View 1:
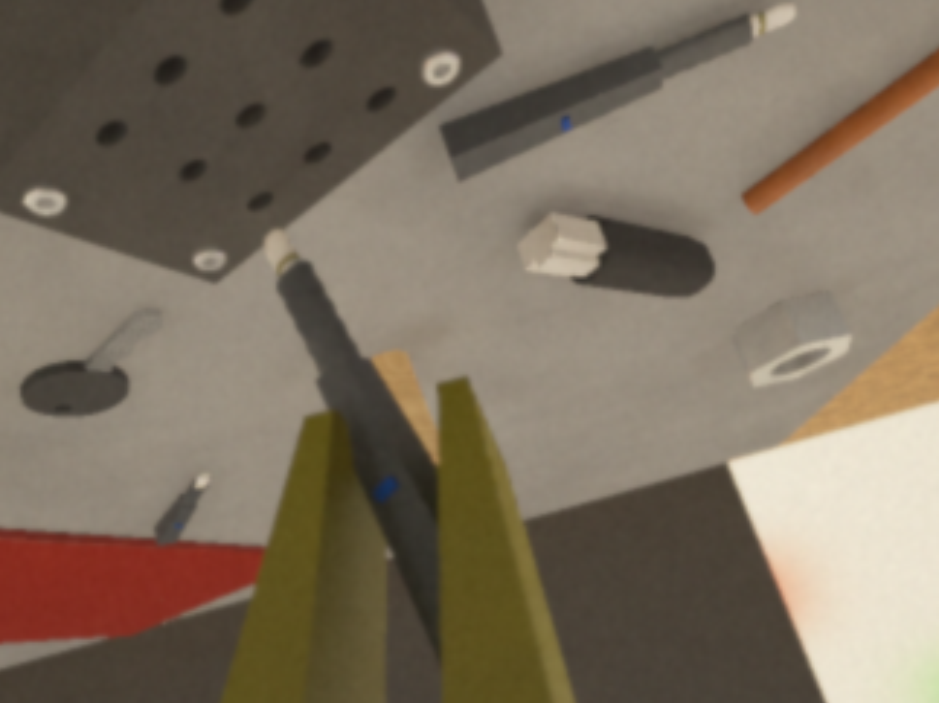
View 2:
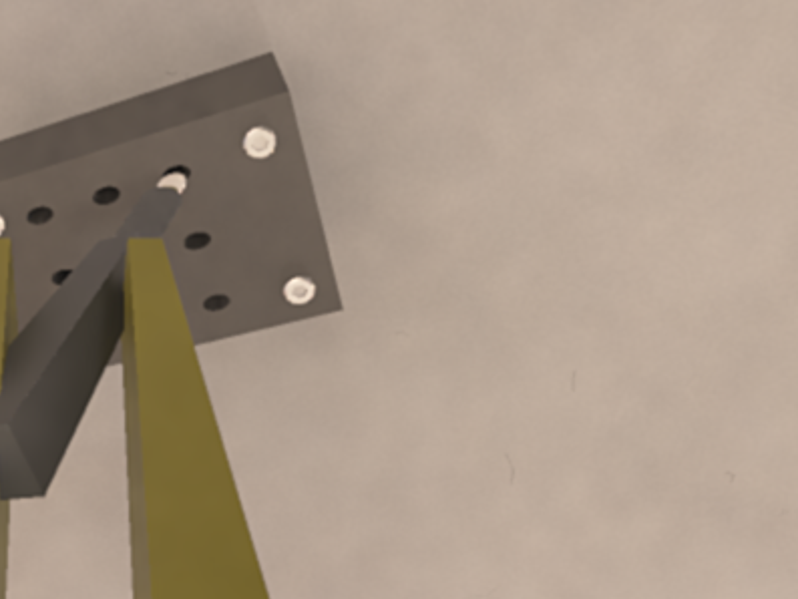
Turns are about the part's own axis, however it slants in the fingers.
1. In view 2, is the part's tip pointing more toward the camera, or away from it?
away

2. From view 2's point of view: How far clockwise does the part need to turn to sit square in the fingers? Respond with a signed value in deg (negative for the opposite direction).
24

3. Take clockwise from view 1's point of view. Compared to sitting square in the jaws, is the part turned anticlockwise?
yes

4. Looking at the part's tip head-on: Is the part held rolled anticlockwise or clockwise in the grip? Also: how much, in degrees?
clockwise, 24°
